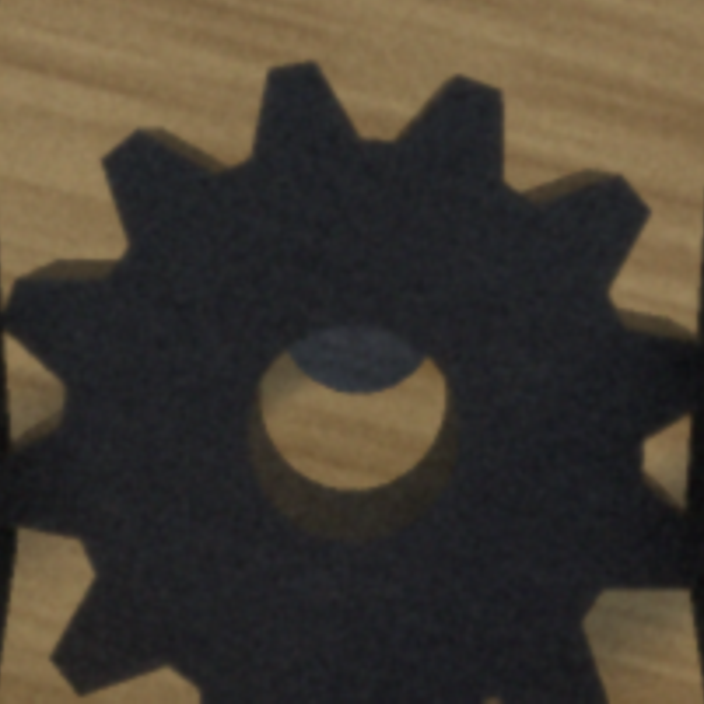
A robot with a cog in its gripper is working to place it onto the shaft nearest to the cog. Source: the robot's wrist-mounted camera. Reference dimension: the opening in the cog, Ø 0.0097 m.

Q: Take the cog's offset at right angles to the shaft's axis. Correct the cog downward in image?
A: No
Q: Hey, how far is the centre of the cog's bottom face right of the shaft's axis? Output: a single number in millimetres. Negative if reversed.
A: -0.3
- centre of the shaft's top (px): (358, 310)
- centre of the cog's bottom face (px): (352, 394)
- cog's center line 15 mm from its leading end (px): (353, 423)
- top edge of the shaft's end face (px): (358, 227)
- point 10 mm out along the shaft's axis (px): (361, 320)
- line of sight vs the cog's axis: 5.1°
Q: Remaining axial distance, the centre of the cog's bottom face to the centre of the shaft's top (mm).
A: Can't tell exactly when looking along the axis: about 0 to 7 mm. A side view would settle it.
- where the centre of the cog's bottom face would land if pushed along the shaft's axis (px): (352, 392)
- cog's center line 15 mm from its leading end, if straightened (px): (356, 419)
